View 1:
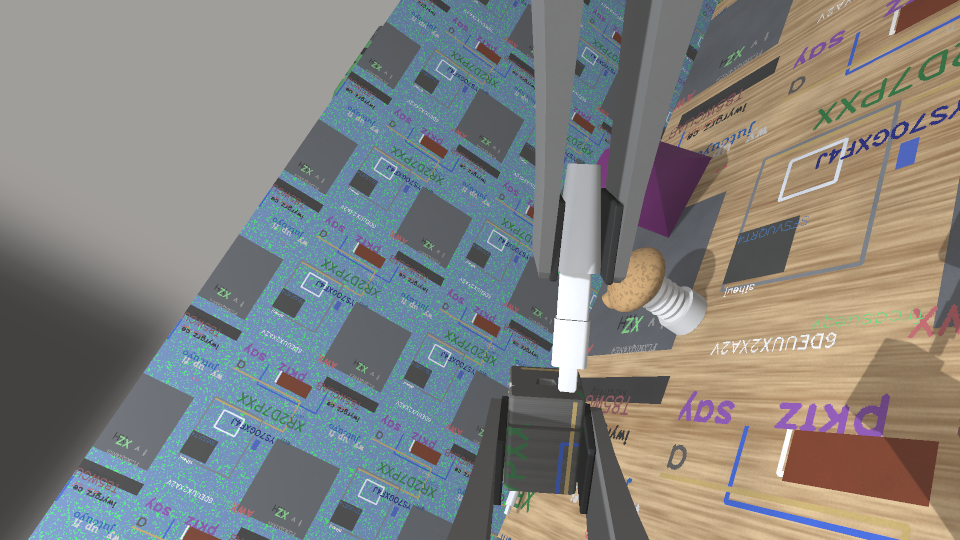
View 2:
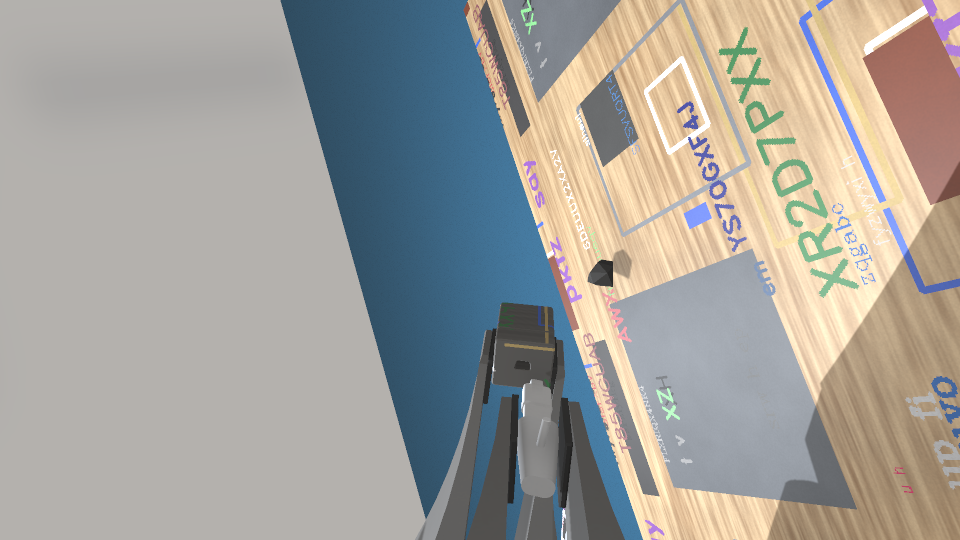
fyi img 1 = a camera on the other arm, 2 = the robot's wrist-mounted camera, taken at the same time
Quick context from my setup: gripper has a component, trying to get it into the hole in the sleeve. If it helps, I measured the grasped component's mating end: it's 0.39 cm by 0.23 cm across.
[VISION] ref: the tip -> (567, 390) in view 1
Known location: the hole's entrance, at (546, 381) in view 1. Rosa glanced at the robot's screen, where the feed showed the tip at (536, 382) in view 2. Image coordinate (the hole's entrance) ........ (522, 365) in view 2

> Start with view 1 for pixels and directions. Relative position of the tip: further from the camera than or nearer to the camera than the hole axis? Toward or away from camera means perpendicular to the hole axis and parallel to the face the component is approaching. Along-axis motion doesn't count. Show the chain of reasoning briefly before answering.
View 1: tip at (567, 390), hole at (546, 381)
View 2: tip at (536, 382), hole at (522, 365)
Let g be the gap along the axis, d the offset away from view 1's camera, and s the offset to the right in view 1
s ≈ 4.6 mm
In view 1 it looks -1.3 mm out along the axis: 0.88 g + 0.48 d - 0.01 s = -1.3
In view 2 it looks 4.3 mm out along the axis: 0.51 g - 0.85 d + 0.15 s = 4.3
Solving: g = 0.7 mm, d = -3.8 mm
Final answer: nearer

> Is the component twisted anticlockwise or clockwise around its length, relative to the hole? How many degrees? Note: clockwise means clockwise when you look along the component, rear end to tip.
clockwise, 7 deg

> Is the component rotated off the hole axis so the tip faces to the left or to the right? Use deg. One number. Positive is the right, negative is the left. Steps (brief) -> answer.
Tip at (567, 390)
30 mm back along its center line: (577, 249)
If it were straight, that would be at (580, 253)
The difference has a component of 3.1 px to the left
At about 5.12 px/mm, that's 3.1 / 5.12 = 0.6 mm
Its rear end leans asin(0.6 / 30) = 1° that way, so its tip points to the right
Final answer: +1

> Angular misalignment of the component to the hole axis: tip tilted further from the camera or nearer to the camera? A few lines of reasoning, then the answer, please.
If it were straight, the component would be seen about 61° from end-on
It's seen about 69° from end-on
Its rear end leans 69 - 61 = 8° further from the camera, so its tip points nearer to the camera
Final answer: nearer
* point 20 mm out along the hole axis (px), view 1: (553, 296)
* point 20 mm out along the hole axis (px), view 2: (520, 409)
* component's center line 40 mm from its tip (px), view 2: (537, 466)
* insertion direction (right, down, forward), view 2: [0.10, -0.36, 0.93]
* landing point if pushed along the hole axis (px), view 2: (536, 381)
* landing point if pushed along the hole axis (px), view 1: (566, 393)
